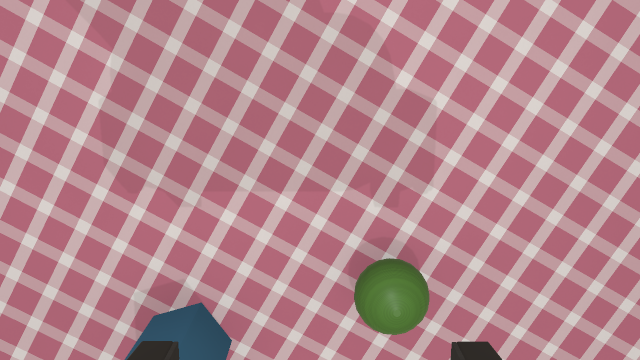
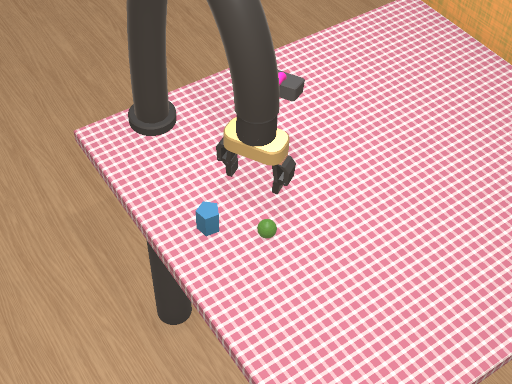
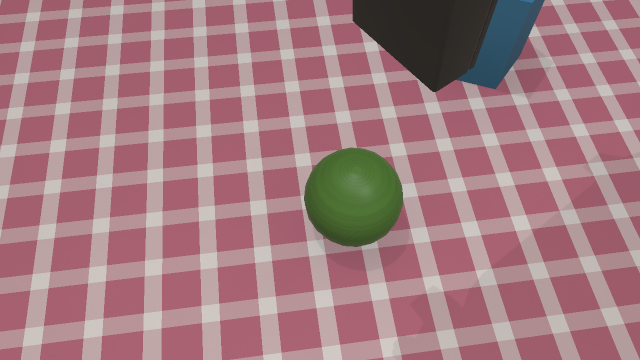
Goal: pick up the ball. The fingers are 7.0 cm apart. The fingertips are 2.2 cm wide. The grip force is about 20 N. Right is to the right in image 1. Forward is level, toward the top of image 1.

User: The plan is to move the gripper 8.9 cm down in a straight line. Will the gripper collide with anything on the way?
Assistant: Yes.
